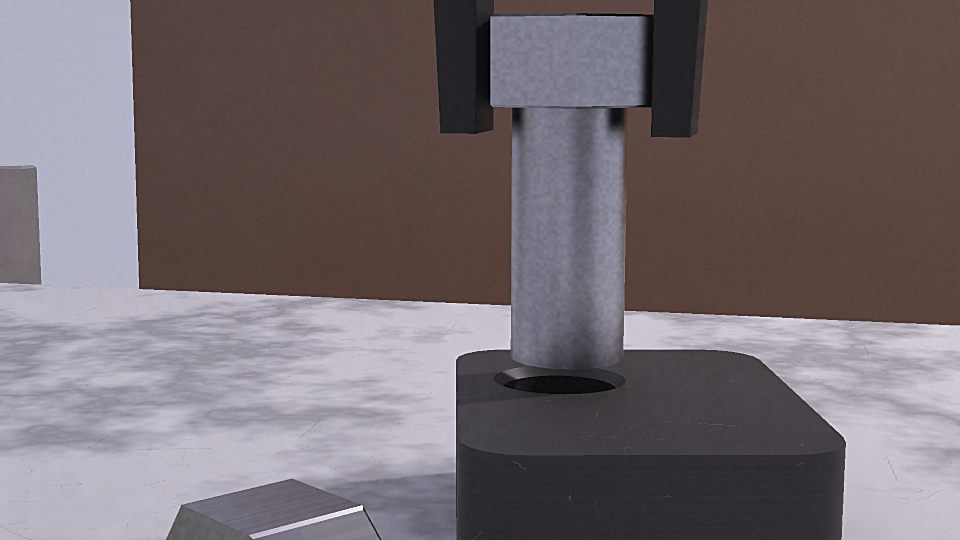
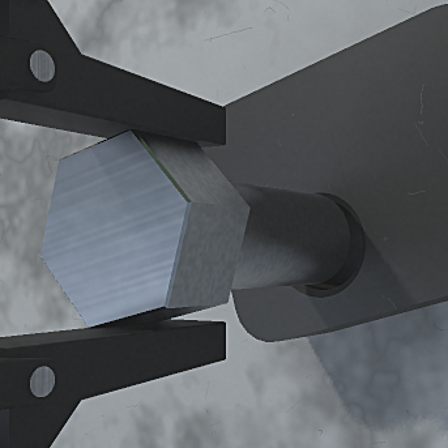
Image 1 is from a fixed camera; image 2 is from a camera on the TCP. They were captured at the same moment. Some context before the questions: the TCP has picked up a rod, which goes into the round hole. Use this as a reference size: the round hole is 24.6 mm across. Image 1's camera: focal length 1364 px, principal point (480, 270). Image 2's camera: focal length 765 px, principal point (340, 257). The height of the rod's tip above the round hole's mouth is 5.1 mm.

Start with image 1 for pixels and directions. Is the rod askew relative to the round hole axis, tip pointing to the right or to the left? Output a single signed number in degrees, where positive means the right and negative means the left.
0
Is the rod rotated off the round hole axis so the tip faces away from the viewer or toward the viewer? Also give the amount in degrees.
away, 1°
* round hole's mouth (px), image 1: (559, 378)
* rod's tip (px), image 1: (566, 356)
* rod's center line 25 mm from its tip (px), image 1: (568, 241)
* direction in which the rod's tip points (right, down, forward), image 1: [0.00, 0.99, 0.16]
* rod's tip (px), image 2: (309, 238)
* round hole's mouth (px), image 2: (318, 245)
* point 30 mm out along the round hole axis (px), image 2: (254, 243)
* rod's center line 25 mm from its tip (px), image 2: (256, 236)
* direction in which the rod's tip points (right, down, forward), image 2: [0.47, 0.00, 0.88]
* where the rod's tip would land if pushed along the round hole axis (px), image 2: (319, 239)
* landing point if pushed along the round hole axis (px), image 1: (566, 379)
